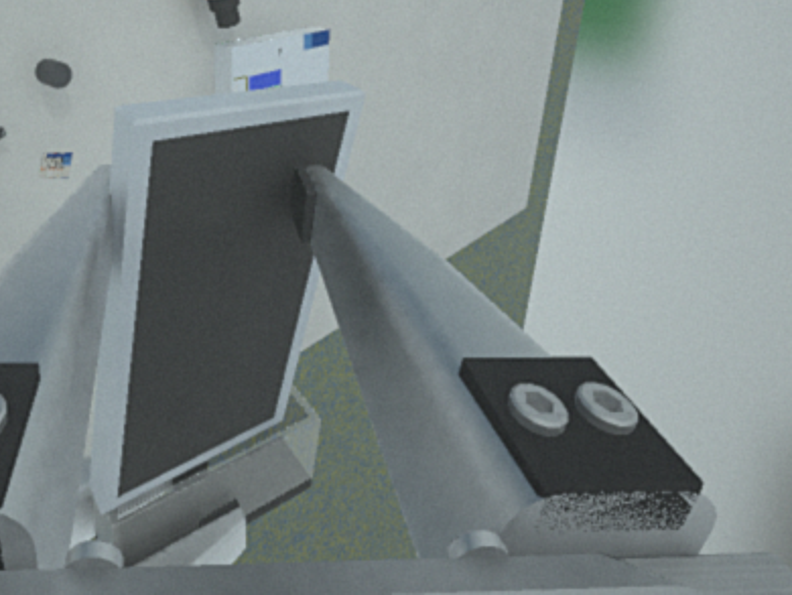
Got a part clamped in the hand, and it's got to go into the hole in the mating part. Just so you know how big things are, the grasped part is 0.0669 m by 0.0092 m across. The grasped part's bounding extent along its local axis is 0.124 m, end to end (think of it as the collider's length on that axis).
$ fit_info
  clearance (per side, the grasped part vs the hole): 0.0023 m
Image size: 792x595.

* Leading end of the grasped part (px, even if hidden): [193, 452]
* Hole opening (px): [211, 441]
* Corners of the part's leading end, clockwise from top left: [93, 488], [265, 404], [278, 421], [102, 512]
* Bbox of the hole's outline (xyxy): [102, 385, 309, 512]
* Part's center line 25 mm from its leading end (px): [202, 396]
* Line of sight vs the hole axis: 37°
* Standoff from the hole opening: 2.6 mm
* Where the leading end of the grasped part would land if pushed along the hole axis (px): [193, 457]

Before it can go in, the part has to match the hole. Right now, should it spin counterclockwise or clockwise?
clockwise

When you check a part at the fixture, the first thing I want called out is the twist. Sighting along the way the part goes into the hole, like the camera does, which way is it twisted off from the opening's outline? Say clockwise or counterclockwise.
counterclockwise

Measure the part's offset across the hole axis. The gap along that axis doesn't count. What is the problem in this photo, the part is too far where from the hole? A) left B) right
A

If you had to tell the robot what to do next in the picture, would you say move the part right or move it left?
I'd say move it right.

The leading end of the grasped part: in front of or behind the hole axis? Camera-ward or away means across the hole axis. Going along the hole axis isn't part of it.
In front

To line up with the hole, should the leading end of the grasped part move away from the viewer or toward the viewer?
Away

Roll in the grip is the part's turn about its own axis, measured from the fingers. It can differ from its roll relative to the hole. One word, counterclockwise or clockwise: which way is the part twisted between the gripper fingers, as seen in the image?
counterclockwise

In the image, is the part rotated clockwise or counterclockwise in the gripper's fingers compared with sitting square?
counterclockwise

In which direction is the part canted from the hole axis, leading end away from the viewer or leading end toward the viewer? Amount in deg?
1° away
